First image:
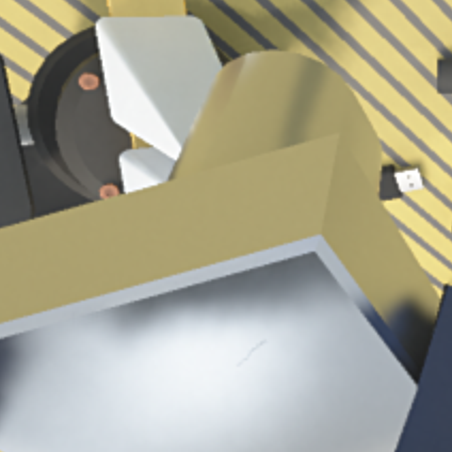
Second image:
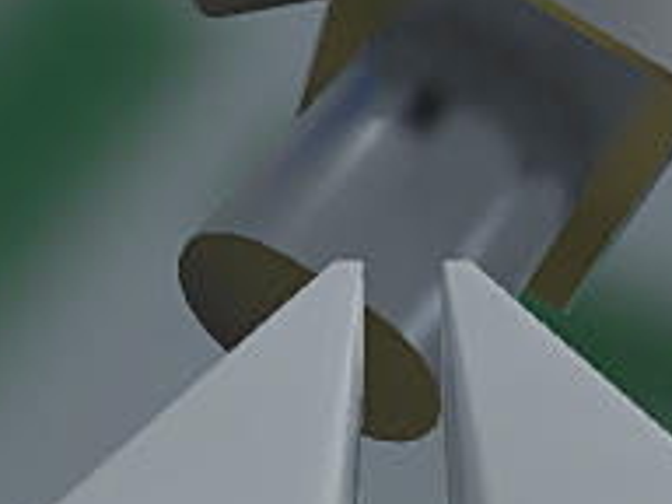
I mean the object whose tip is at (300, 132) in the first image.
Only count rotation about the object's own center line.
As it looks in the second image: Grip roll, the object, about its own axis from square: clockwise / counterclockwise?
clockwise
